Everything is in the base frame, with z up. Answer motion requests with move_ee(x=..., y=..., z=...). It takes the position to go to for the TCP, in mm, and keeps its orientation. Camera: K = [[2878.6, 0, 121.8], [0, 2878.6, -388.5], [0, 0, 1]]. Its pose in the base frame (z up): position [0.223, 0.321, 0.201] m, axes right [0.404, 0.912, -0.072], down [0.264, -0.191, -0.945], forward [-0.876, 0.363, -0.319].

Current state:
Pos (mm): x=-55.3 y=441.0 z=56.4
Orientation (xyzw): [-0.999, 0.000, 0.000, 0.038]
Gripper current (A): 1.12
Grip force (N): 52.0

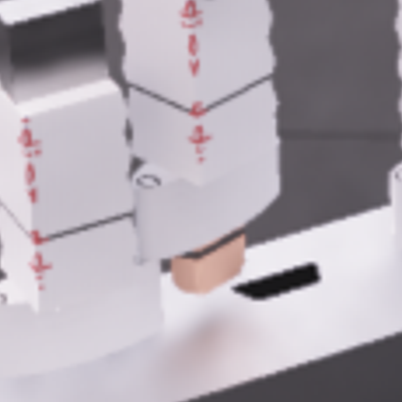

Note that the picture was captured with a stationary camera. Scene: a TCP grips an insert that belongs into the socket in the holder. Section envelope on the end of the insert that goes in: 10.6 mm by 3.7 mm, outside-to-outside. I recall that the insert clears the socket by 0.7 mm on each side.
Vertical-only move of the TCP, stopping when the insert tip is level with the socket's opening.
move_ee(x=-55.3, y=441.0, z=53.3)

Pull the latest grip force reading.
52.0 N
